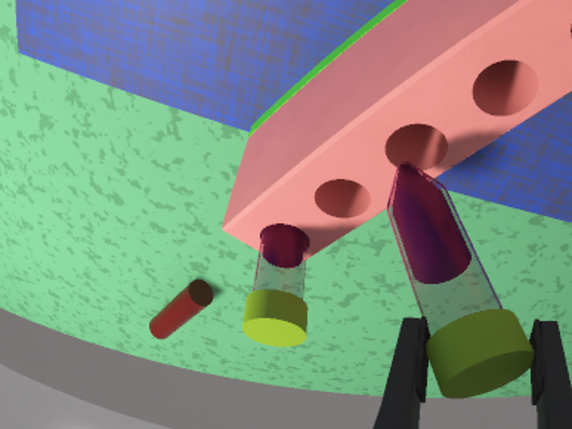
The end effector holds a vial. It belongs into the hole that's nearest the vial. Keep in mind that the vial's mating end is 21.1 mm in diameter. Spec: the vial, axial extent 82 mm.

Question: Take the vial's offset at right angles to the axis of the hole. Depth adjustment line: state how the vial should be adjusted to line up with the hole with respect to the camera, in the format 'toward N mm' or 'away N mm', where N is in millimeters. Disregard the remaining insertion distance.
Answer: toward 4.3 mm
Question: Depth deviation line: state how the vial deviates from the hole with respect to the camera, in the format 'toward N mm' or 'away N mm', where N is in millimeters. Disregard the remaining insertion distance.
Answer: away 4.3 mm
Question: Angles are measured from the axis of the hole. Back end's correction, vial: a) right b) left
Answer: b
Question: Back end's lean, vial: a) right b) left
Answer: a
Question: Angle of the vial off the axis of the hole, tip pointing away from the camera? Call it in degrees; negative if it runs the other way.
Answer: 1
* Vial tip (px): (404, 166)
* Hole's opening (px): (416, 148)
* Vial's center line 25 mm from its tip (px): (423, 216)
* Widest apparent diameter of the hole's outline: 63 px
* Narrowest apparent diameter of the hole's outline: 48 px
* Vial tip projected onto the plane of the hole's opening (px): (403, 158)
